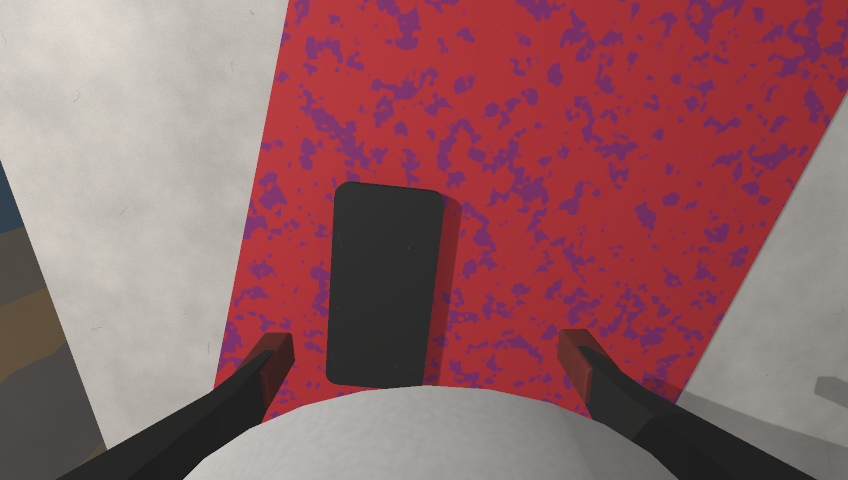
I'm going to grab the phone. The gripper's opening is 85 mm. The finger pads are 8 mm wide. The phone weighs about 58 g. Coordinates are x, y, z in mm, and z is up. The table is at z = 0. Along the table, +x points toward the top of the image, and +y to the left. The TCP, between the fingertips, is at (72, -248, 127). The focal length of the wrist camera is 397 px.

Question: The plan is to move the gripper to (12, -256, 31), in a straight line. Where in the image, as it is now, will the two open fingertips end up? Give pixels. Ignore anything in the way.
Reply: (365, 352) and (508, 350)

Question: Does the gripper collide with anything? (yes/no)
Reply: no

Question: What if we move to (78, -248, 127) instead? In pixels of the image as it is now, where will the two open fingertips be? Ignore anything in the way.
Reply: (292, 328) and (559, 324)

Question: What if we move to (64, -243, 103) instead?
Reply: (300, 333) and (520, 330)
